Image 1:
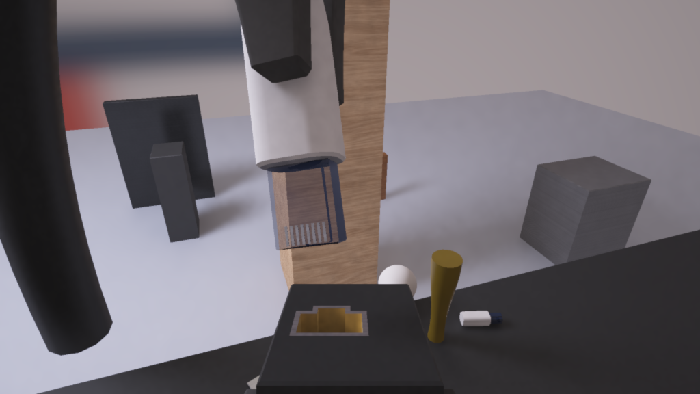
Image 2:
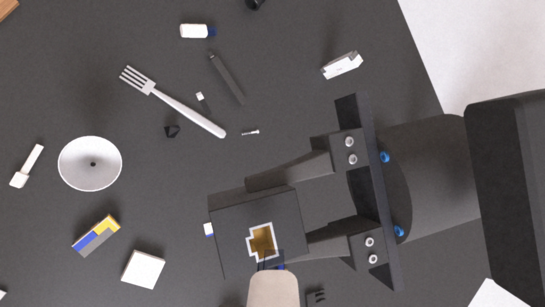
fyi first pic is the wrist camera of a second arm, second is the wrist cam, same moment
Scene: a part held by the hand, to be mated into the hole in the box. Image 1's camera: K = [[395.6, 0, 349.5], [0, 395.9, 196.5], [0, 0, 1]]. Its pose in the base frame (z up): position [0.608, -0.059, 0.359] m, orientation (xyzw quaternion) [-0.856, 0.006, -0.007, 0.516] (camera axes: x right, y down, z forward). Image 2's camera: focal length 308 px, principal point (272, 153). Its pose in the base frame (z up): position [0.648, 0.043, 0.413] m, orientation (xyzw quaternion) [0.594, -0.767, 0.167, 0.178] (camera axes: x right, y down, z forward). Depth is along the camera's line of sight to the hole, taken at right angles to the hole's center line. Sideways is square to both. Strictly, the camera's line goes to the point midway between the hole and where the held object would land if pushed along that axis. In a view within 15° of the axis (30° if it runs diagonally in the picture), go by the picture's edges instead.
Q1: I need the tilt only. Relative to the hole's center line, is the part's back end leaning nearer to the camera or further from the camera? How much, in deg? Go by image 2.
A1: Further, 2°
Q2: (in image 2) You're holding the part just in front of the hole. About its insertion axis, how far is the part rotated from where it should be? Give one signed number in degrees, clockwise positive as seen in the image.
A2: +10°
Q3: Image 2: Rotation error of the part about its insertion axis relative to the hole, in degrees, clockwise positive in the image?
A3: +10
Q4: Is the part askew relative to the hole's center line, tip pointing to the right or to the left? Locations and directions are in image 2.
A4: Right
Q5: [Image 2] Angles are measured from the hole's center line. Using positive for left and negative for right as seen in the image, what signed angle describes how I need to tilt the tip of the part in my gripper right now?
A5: 17°
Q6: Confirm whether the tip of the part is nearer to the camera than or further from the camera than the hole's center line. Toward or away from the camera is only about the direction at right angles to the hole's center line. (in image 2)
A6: Further
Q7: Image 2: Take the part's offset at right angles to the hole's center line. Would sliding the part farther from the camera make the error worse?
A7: Yes
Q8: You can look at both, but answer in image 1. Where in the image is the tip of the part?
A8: (312, 245)
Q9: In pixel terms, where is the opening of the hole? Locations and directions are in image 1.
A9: (330, 323)
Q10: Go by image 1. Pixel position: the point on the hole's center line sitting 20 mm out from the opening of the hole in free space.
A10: (329, 221)
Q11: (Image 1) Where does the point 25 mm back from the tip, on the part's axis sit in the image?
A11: (296, 112)
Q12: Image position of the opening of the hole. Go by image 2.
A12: (264, 242)
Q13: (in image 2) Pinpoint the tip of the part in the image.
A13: (274, 264)
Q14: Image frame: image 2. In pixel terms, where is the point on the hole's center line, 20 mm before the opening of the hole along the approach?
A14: (275, 260)
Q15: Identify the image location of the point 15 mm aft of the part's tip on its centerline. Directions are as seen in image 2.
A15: (273, 291)
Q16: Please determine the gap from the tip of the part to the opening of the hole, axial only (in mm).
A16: 15.5 mm
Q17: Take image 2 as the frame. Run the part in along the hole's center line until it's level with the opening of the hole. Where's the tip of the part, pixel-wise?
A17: (265, 249)
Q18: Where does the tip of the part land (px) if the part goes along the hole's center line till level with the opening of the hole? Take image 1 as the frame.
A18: (314, 323)
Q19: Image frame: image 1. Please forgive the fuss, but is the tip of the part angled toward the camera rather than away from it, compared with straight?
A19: Yes
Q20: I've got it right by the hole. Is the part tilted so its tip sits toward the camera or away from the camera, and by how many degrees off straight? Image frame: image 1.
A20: Tip toward the camera, 16°
